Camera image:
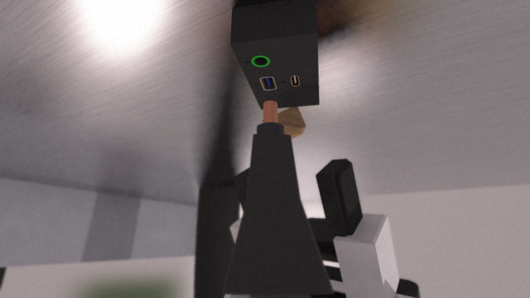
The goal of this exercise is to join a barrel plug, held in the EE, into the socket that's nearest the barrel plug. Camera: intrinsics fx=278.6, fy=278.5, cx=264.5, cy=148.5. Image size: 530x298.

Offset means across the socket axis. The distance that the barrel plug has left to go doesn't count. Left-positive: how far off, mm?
-4.0 mm
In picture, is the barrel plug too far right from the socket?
Yes
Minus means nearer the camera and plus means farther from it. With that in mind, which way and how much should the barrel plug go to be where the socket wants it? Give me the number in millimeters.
+1.9 mm
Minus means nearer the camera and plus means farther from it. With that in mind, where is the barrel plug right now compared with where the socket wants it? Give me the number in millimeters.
-1.9 mm
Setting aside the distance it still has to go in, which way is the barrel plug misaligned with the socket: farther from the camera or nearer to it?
Nearer
